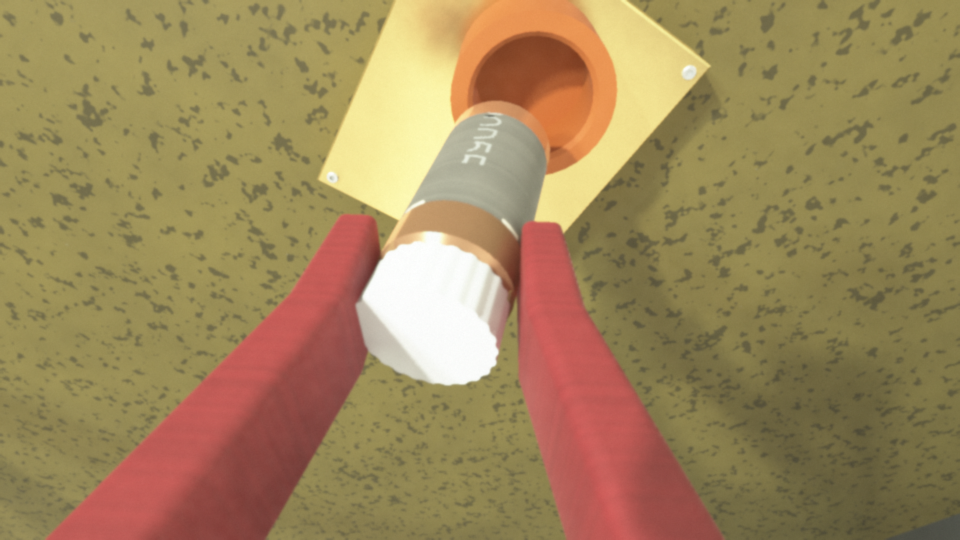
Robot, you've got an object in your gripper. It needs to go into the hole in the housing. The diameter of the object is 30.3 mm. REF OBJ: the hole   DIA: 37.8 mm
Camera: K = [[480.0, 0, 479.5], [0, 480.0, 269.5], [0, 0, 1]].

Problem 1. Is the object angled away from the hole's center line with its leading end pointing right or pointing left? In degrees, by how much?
11 deg right
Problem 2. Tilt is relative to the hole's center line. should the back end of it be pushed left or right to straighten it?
right
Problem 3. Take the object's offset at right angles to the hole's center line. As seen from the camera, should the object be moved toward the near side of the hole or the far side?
near
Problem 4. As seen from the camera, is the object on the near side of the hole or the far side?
far
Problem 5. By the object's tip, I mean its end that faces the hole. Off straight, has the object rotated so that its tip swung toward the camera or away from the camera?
Toward the camera
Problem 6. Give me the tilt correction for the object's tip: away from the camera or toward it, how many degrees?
Away from the camera, 3°
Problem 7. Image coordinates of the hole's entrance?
(532, 102)
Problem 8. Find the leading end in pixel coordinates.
(500, 146)
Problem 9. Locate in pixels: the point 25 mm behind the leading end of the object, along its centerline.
(482, 192)
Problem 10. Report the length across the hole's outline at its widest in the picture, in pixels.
124
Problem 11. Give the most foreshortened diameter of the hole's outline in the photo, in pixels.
118
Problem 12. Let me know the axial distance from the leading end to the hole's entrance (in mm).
13.3
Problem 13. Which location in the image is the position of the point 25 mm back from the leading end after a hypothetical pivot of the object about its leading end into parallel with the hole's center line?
(499, 187)
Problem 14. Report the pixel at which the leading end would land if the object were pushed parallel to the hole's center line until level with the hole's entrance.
(501, 129)
